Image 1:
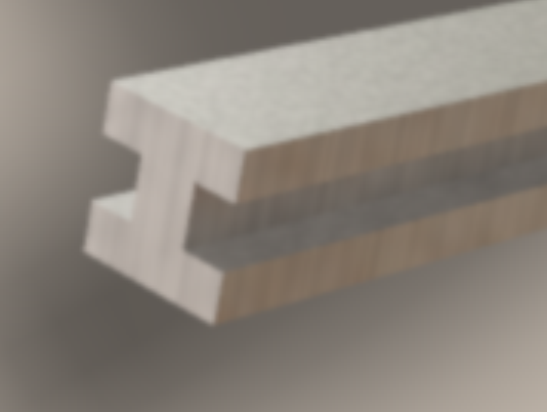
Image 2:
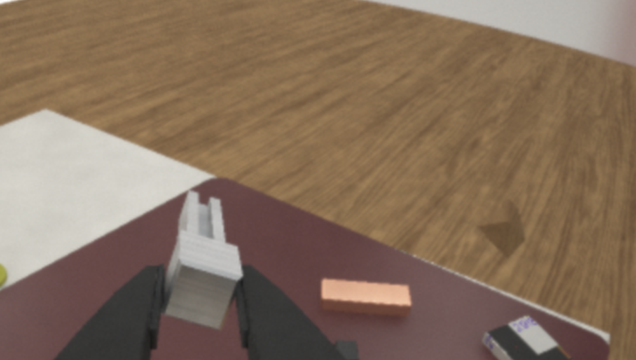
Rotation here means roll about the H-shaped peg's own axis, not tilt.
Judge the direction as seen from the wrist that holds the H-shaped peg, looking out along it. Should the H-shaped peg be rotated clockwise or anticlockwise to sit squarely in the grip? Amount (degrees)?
18 degrees anticlockwise
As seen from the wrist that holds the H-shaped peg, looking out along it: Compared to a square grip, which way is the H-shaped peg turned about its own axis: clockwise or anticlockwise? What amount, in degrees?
18 degrees clockwise
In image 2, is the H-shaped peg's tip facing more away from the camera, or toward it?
away
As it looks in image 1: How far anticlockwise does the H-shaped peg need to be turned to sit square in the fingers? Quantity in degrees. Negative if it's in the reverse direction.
-18
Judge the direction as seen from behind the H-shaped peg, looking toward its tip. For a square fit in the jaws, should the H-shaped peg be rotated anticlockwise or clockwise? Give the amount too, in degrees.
18 degrees anticlockwise
